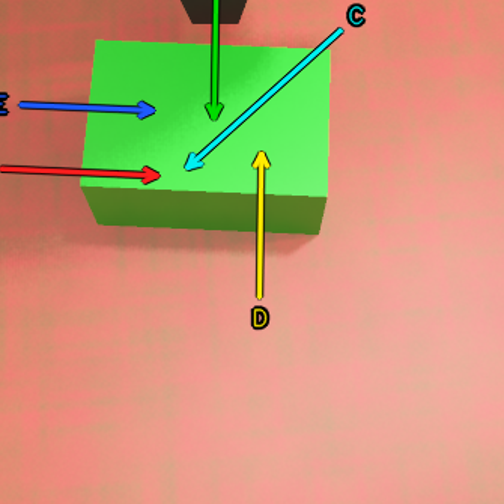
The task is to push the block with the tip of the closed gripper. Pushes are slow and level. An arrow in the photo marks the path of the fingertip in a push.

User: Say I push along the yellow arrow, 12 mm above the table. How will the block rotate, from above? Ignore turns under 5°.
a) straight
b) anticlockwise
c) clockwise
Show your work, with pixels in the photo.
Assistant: The push goes from [259, 296] to [261, 153].
In the photo, it goes mostly up.
The center of mass is at [210, 140].
The push's line passes right of the center of mass.
Pushing up, right of the center of mass, turns it counterclockwise.
Answer: b
